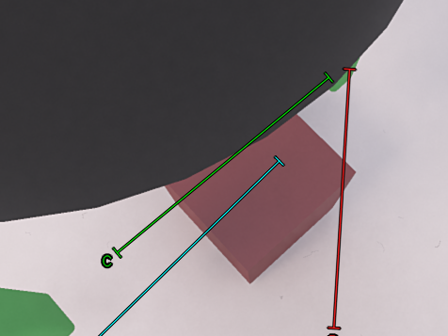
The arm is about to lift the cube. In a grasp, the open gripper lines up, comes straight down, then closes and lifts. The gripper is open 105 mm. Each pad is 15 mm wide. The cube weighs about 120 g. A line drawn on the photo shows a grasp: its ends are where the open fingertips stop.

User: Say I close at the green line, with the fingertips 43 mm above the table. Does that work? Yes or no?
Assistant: Yes
